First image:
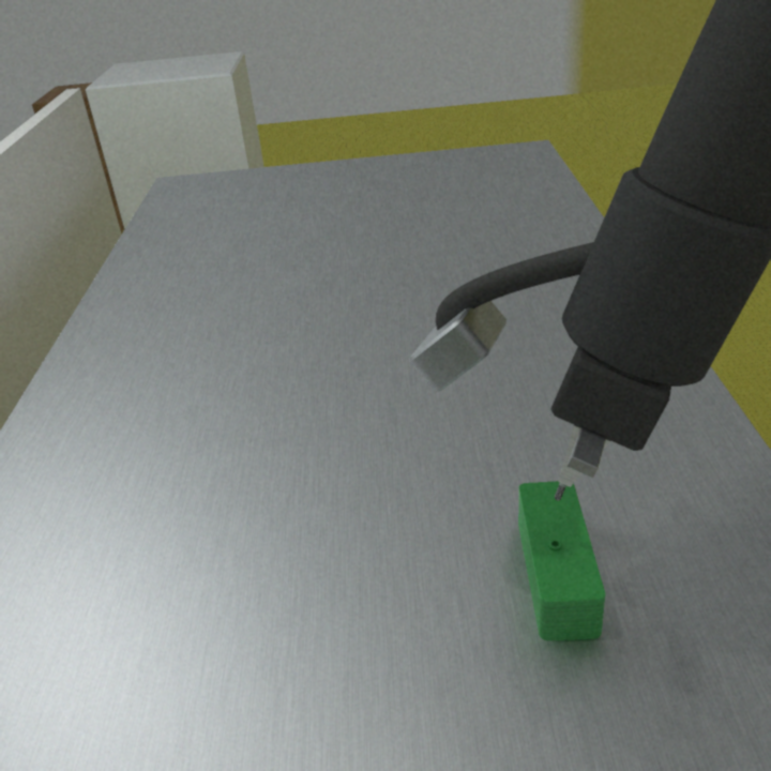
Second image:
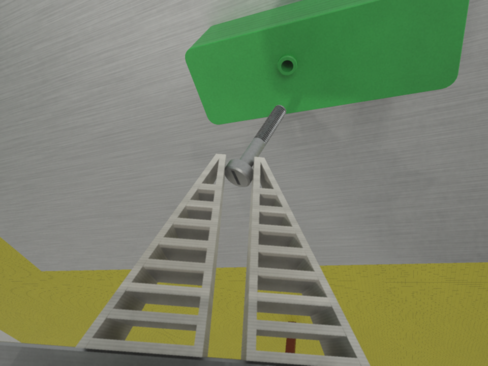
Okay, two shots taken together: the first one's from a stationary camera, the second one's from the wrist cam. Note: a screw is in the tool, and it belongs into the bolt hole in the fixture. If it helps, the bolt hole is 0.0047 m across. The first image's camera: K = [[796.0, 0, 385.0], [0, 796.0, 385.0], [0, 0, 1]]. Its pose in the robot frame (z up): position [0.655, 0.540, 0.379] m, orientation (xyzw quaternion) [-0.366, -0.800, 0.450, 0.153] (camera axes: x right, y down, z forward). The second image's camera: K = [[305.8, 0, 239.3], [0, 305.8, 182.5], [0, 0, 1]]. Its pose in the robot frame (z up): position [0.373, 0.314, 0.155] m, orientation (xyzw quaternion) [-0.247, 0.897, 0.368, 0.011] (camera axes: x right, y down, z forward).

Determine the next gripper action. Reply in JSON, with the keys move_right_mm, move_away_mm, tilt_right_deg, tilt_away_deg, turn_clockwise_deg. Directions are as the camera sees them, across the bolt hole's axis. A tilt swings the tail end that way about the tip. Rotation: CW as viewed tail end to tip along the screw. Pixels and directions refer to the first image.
{"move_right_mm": -0.2, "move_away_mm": -1.1, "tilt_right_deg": -10, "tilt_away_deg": 17, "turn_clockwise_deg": 0}
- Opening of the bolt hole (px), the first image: (555, 543)
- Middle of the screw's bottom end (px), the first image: (557, 497)
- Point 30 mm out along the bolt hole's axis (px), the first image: (557, 505)
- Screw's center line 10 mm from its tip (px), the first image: (561, 488)
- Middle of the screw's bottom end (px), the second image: (280, 110)
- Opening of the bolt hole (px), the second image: (287, 66)
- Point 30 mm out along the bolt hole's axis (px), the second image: (278, 102)
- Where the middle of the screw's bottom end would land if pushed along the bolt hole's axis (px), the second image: (289, 66)
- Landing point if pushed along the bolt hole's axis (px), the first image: (555, 542)
